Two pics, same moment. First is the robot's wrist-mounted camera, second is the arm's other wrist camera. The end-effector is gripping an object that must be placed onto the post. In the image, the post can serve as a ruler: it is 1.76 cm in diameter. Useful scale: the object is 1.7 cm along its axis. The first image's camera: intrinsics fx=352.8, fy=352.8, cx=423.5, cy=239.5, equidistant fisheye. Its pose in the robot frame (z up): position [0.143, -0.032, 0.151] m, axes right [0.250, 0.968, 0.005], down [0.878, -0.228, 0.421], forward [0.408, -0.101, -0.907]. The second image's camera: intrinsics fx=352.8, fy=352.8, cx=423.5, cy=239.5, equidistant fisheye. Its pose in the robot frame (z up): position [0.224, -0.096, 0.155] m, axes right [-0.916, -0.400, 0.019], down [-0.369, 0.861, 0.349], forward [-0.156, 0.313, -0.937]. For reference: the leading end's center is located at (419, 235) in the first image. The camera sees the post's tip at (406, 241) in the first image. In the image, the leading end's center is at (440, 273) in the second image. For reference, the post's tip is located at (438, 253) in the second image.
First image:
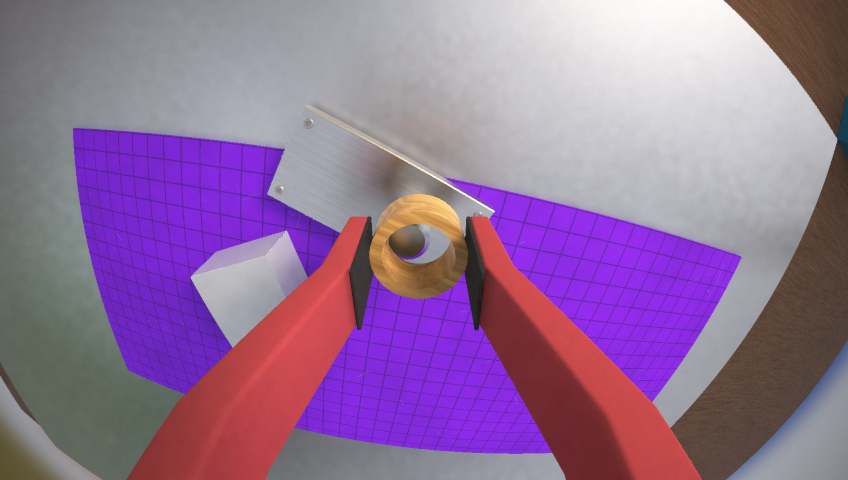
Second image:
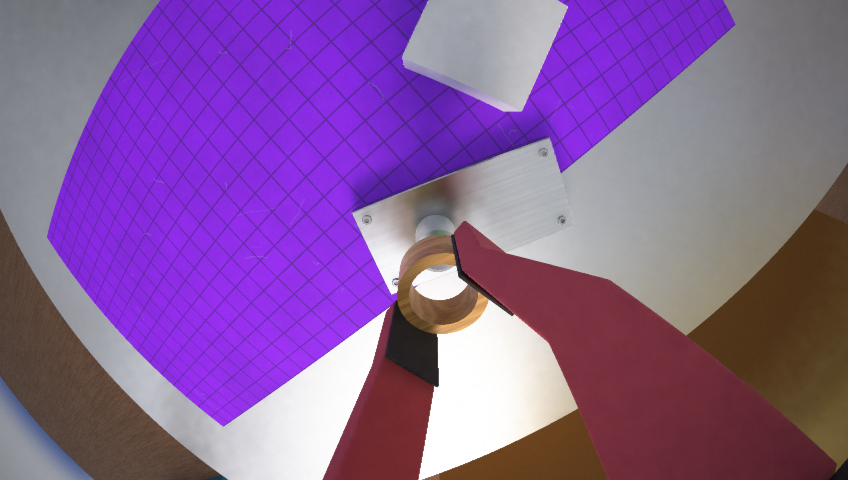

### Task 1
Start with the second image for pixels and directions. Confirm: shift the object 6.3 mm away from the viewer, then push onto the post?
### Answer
No. That move goes the wrong way. Move the object 6.3 mm toward the viewer. Then push it straight on.
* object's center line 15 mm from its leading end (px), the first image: (418, 254)
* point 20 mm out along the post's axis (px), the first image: (404, 267)
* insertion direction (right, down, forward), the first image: [0.00, -0.42, 0.91]
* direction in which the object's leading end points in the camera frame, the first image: [0.00, -0.42, 0.91]
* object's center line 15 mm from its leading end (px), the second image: (443, 292)
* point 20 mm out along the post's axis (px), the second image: (442, 277)
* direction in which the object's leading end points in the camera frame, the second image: [-0.02, -0.35, 0.94]
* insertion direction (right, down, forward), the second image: [-0.02, -0.35, 0.94]
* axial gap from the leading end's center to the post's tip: 4.1 mm
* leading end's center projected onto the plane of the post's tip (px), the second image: (439, 268)
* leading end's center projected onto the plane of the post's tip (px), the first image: (419, 230)
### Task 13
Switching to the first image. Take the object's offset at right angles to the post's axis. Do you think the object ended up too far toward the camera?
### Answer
Yes
